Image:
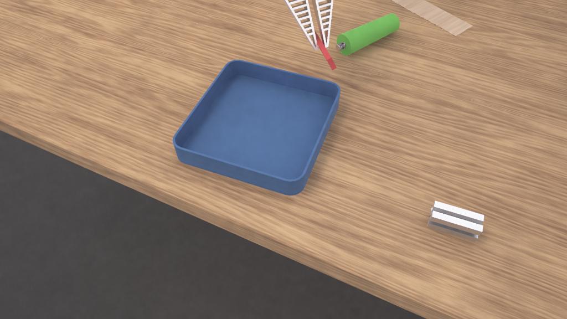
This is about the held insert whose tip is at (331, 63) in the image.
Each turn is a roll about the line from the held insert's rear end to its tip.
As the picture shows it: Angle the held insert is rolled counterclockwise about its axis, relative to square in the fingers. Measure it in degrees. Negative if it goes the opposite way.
15.6

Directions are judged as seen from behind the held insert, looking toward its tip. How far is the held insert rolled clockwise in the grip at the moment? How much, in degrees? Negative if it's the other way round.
15.6
